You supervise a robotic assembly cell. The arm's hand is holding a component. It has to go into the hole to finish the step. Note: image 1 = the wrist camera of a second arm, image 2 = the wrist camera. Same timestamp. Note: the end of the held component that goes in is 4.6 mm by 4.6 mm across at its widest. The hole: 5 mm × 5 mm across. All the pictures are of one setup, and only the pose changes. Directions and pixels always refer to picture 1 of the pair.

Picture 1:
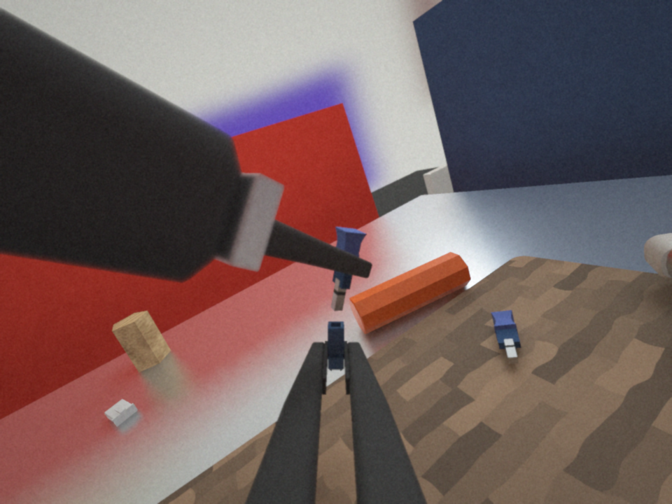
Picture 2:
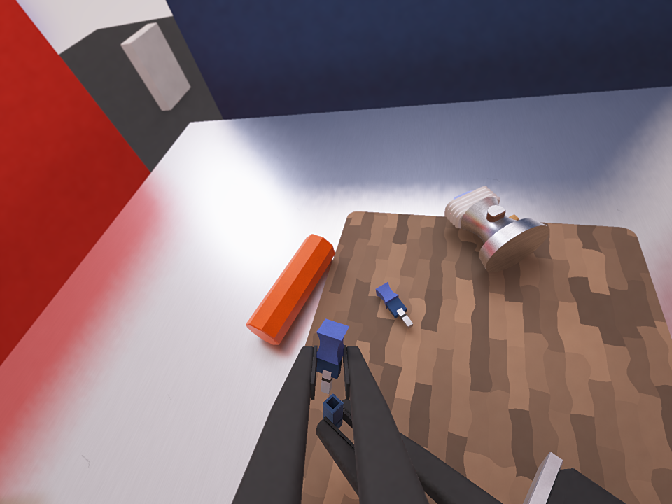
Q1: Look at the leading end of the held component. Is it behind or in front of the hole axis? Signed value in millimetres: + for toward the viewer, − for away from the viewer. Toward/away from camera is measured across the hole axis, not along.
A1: -5
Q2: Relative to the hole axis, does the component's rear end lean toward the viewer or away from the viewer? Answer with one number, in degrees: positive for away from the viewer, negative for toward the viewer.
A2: +3
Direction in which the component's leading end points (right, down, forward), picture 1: [-0.17, 0.97, 0.20]

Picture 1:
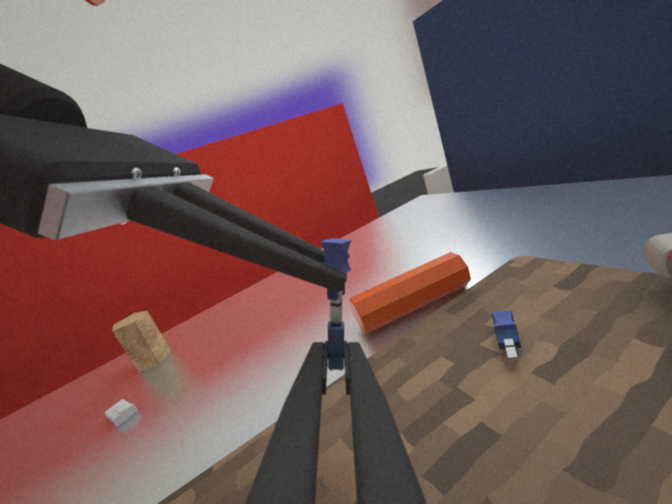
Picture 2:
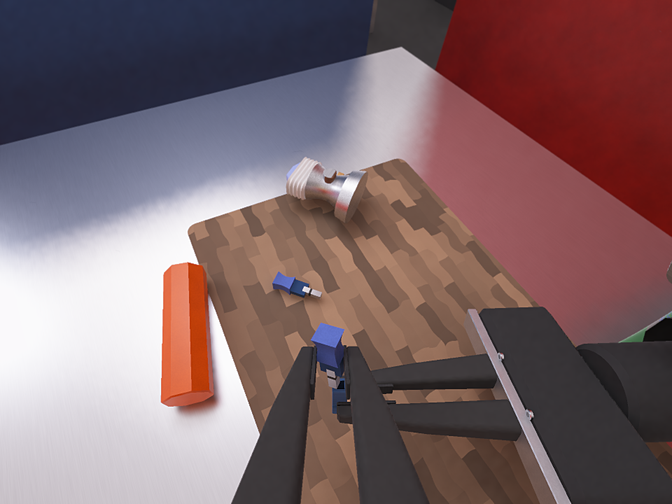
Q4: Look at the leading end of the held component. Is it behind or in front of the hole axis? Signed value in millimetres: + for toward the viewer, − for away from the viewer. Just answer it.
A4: -3
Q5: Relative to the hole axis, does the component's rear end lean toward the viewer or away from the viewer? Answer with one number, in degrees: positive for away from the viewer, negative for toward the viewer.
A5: +5
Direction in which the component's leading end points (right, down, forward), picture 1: [0.00, 0.99, 0.17]

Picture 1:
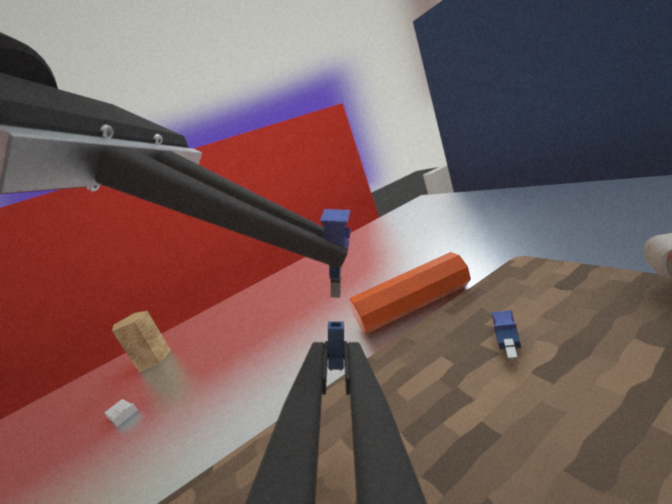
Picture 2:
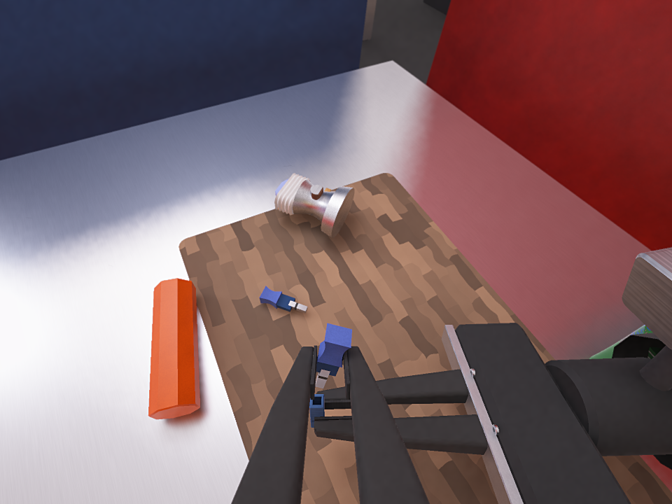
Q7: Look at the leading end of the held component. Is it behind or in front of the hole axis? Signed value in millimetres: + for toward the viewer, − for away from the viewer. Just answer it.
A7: +2
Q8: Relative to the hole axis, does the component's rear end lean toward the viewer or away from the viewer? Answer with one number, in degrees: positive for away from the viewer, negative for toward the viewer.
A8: -14
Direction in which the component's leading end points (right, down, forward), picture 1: [0.00, 0.88, 0.48]

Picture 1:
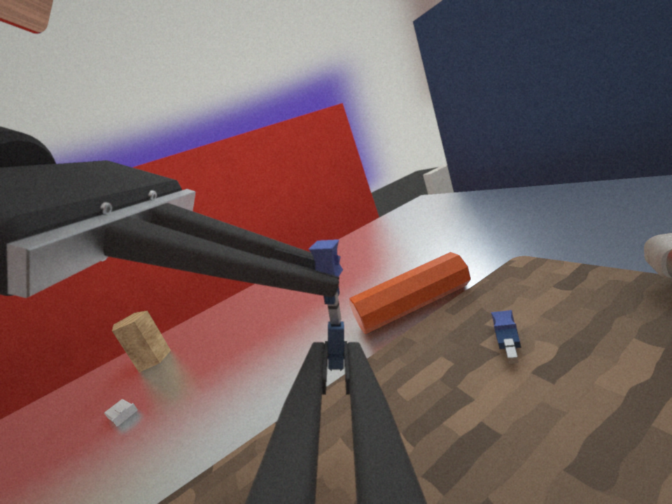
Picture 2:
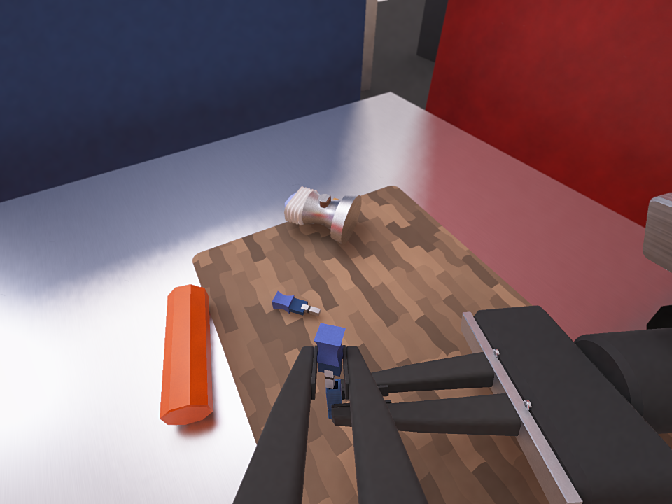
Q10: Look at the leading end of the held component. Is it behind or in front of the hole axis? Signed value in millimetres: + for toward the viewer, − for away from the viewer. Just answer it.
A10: -2
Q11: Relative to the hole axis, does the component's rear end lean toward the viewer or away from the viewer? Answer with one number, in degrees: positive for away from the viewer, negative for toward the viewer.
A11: -4
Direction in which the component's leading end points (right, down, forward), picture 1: [0.13, 0.94, 0.31]

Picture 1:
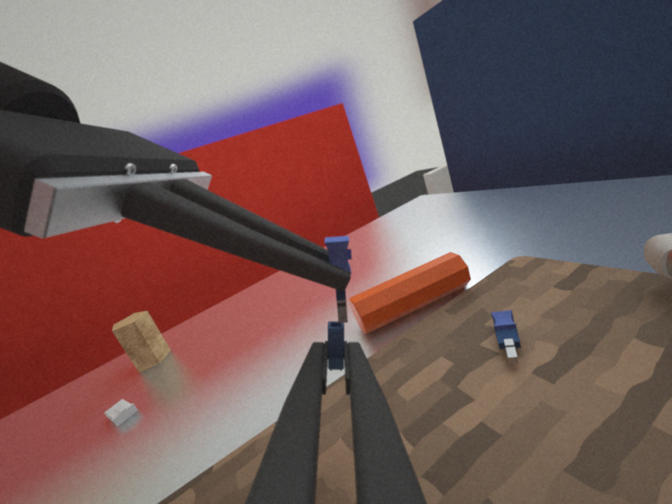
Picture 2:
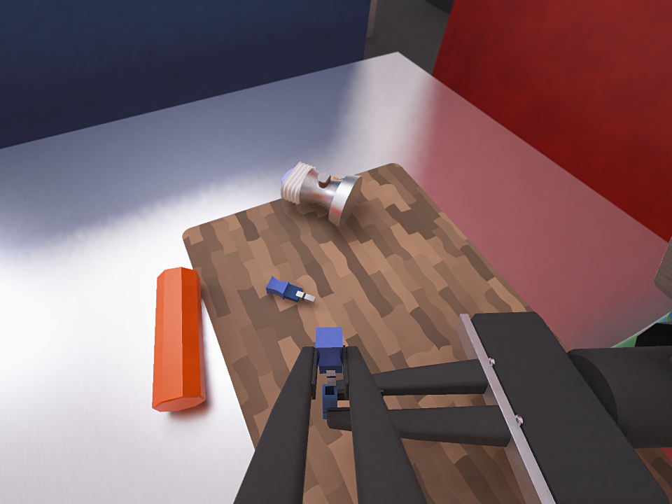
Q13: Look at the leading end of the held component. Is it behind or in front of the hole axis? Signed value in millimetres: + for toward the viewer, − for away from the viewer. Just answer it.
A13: +1
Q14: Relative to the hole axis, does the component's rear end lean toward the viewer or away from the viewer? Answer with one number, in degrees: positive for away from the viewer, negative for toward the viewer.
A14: +2
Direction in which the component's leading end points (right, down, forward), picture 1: [0.07, 0.97, 0.22]

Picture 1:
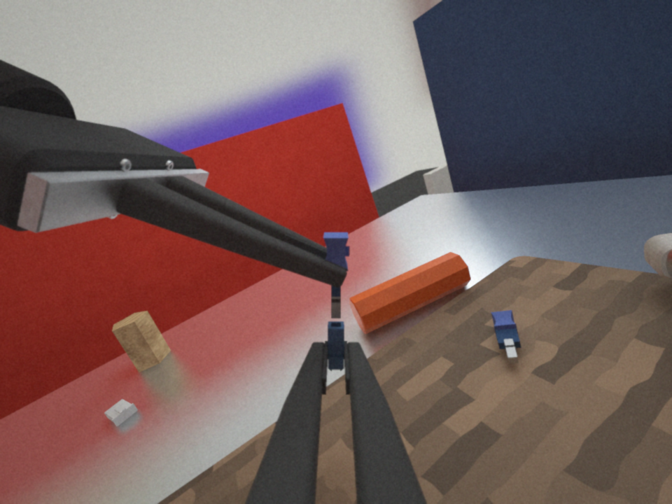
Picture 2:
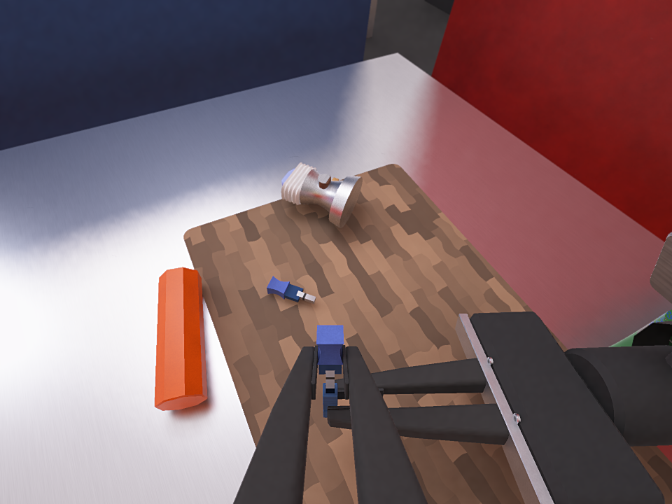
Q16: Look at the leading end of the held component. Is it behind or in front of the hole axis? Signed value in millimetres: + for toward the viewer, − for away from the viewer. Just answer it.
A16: 0
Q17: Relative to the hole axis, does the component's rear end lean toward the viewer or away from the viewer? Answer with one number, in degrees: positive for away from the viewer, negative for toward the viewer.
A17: 0
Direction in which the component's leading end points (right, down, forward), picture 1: [0.00, 0.97, 0.25]
